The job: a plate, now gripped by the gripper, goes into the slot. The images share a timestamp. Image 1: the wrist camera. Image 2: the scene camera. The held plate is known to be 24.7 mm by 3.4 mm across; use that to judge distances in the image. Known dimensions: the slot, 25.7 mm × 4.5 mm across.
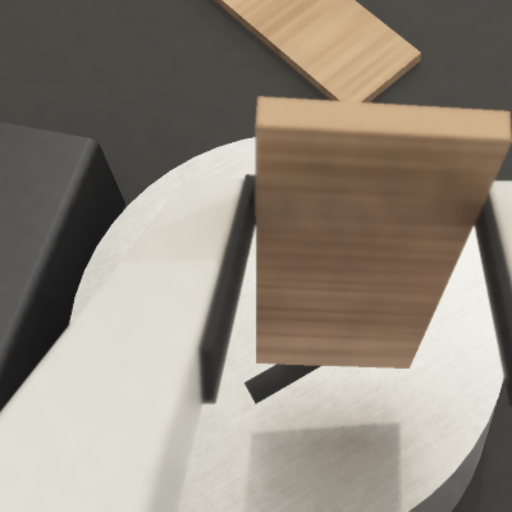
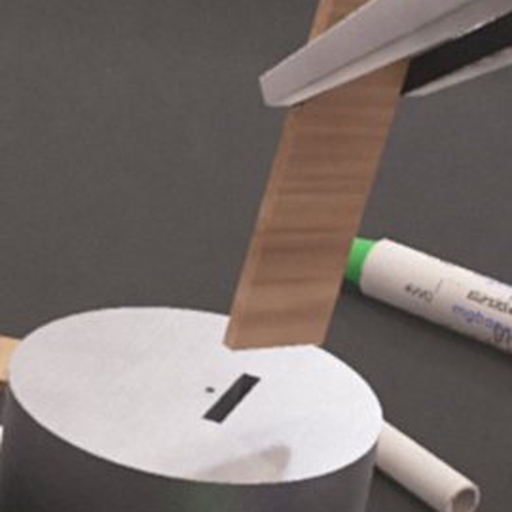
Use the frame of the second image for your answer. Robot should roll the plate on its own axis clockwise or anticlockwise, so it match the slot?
anticlockwise
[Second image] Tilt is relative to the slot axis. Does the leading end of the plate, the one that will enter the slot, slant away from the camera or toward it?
toward
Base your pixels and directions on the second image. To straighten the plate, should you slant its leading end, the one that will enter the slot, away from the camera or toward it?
away
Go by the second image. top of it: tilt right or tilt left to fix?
left
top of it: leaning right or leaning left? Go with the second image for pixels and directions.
right
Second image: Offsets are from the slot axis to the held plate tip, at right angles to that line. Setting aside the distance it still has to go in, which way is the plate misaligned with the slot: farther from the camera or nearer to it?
Nearer
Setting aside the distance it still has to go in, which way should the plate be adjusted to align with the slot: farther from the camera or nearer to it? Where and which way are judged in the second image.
Farther
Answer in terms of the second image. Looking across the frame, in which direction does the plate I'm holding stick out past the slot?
To the right.
